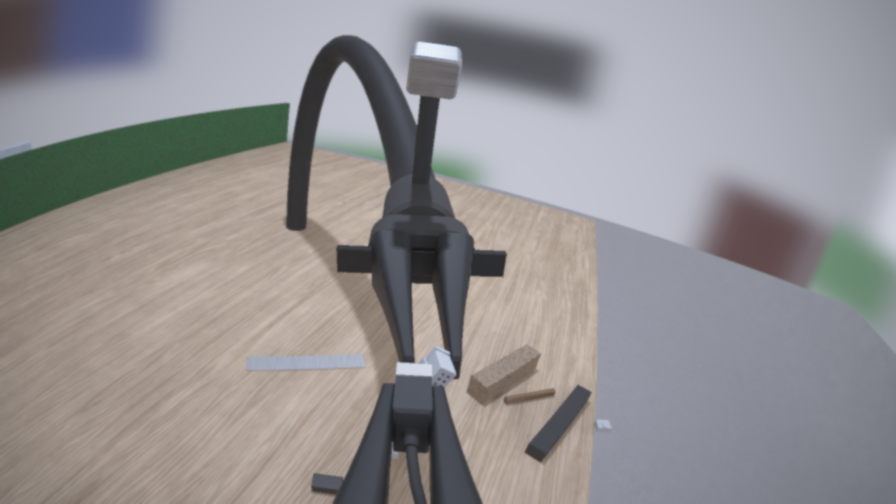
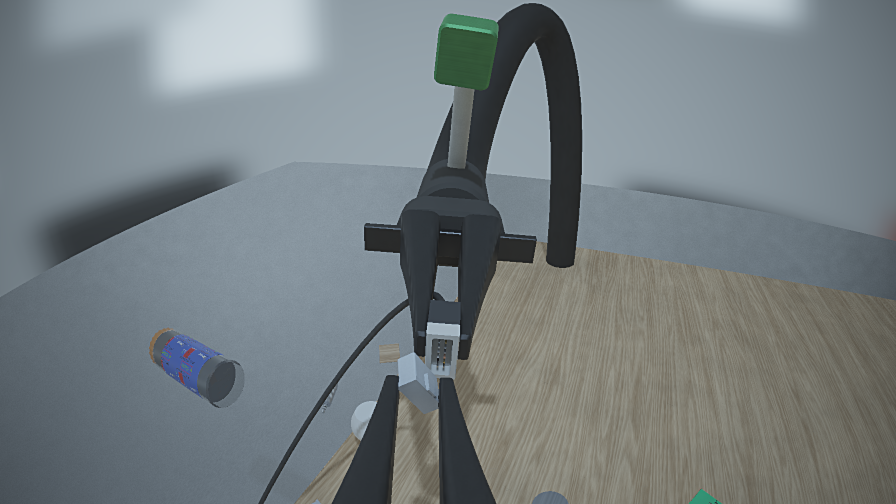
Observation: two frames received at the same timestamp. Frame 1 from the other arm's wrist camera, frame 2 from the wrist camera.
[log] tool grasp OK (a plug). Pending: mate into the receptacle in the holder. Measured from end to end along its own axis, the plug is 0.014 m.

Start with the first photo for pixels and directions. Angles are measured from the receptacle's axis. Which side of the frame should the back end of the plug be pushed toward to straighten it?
Right
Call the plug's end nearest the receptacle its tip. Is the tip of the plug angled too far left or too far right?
Too far right
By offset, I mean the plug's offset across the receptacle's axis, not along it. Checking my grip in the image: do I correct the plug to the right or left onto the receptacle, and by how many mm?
Left, 8.6 mm
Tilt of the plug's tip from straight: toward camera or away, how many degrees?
Toward, 5°
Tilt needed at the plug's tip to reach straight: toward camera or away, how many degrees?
Away, 5°
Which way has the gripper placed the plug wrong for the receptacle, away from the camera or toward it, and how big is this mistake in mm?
Away from the camera, 3.9 mm.
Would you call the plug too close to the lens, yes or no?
No
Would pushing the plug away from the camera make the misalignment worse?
Yes
